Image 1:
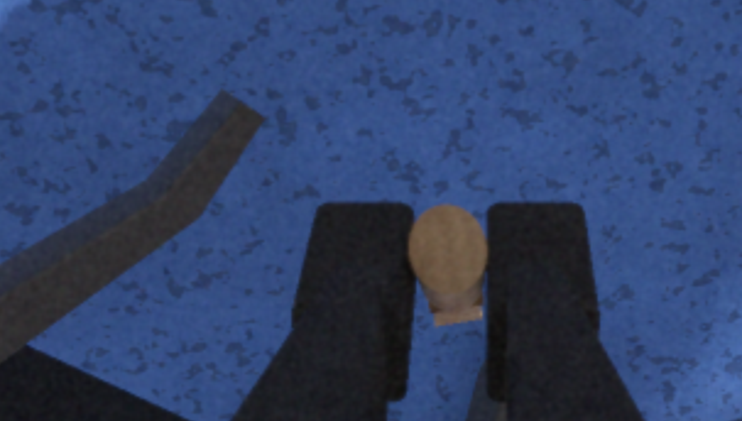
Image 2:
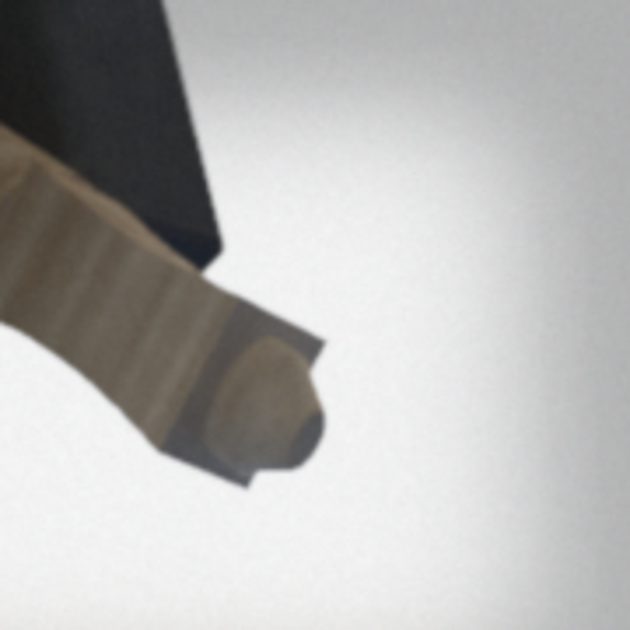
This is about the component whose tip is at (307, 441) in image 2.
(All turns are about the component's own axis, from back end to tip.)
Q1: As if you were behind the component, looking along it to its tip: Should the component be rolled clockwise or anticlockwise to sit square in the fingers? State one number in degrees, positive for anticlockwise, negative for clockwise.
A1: -9.7

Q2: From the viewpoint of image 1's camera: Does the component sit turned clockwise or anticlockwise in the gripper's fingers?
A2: Anticlockwise
